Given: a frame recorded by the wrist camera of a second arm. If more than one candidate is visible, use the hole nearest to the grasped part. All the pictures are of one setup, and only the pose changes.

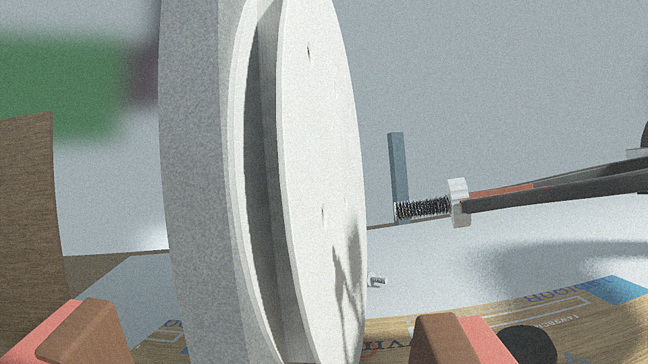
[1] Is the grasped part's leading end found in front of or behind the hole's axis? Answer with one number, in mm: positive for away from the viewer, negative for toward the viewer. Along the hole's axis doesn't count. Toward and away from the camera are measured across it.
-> 0
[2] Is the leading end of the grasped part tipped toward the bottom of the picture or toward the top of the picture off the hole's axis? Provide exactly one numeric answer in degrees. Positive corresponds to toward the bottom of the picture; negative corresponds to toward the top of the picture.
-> 3
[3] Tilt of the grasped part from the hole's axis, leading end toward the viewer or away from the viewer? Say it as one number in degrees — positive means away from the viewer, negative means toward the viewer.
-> 5
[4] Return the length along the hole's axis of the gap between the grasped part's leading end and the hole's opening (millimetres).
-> 28 mm

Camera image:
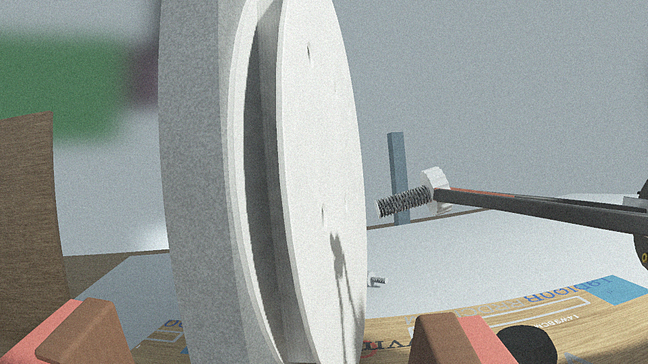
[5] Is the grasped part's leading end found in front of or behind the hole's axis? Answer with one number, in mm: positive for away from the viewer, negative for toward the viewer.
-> 0
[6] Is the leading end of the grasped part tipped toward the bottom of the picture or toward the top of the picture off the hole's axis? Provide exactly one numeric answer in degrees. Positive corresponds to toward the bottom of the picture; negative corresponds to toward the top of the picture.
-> 13
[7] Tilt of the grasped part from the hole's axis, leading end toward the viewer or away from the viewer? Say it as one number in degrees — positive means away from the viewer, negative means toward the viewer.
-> -9
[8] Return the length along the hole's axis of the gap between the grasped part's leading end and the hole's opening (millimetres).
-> 21 mm

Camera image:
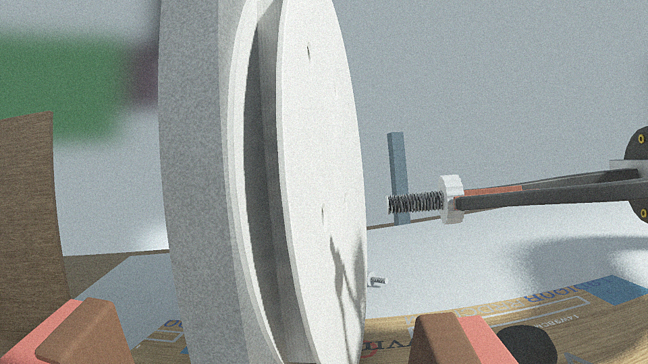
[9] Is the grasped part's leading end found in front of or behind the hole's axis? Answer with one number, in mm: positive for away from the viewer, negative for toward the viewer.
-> -3
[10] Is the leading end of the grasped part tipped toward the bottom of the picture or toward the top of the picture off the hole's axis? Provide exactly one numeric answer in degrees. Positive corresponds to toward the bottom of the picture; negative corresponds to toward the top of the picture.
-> 0
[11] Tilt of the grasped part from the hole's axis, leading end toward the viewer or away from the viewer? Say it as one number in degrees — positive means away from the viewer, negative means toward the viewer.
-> -4
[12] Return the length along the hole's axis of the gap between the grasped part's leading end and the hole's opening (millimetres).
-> 25 mm

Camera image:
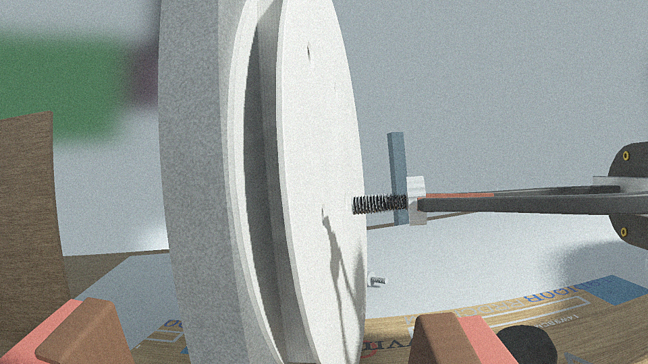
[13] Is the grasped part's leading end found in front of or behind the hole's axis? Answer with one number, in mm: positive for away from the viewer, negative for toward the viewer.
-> 0
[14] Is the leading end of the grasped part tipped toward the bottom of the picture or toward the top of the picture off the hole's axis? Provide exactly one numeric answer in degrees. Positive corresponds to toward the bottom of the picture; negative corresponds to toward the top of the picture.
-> 0
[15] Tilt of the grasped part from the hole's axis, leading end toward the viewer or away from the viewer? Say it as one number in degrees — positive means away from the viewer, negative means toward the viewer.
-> 2
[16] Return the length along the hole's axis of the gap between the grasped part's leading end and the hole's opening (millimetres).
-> 12 mm
